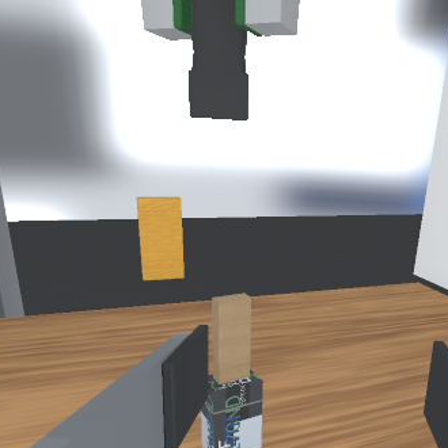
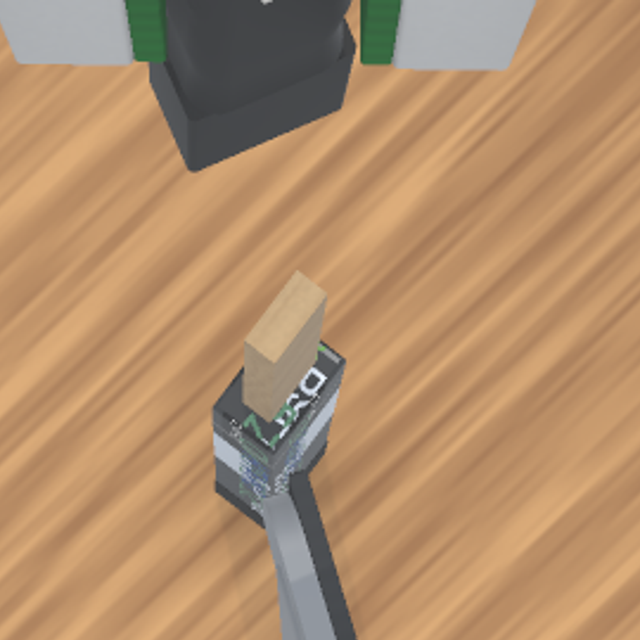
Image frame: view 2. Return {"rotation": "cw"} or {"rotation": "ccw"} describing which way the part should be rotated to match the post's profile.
{"rotation": "ccw"}
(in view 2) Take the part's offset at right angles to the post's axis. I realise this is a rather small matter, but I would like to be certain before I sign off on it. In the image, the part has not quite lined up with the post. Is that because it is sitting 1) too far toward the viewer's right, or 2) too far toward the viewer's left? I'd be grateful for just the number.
2
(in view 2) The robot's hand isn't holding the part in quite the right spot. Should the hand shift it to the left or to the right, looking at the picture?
It should shift it to the right.
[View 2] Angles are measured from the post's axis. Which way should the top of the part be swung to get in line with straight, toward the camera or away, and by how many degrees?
Away from the camera, 3°
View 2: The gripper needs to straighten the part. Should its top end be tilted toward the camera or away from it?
away
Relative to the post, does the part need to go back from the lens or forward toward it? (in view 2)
Forward toward the lens, 2.4 mm.
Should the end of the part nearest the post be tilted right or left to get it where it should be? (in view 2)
right
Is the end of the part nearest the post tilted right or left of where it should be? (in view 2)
left
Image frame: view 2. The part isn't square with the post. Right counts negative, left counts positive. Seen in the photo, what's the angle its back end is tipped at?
-2°
